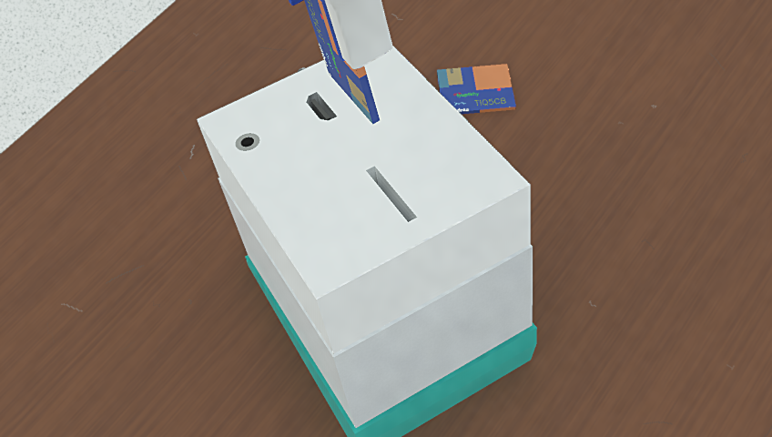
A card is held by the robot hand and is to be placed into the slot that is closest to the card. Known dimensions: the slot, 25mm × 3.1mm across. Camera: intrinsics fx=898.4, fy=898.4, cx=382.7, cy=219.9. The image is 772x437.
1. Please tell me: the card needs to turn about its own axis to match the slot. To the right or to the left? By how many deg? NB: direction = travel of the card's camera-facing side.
0 degrees

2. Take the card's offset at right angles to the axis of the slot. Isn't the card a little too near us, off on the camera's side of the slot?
Yes

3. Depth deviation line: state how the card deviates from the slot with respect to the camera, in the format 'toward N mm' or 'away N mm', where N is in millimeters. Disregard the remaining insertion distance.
toward 2.4 mm

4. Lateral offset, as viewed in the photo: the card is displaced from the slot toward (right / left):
Left

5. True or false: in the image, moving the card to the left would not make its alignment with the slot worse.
False

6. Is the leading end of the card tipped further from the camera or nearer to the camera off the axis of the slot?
further

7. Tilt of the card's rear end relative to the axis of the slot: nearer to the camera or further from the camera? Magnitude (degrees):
2 degrees nearer

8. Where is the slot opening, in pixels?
(390, 193)

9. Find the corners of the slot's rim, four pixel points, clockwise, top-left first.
(365, 170), (374, 165), (417, 217), (408, 222)

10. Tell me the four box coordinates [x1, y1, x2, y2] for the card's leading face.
[328, 70, 380, 125]

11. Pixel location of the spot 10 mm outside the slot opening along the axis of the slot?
(386, 170)

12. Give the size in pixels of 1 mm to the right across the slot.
3.4

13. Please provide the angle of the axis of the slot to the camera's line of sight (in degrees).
42

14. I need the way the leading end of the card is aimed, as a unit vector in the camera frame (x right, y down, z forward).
[0.20, 0.60, 0.78]

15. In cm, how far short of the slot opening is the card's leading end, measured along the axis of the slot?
4.15 cm

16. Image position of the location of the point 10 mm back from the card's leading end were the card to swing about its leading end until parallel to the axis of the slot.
(347, 67)

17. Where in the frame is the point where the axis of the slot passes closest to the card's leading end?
(372, 87)

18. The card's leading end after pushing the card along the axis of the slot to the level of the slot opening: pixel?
(374, 202)

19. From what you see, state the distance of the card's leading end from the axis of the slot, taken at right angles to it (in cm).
0.56
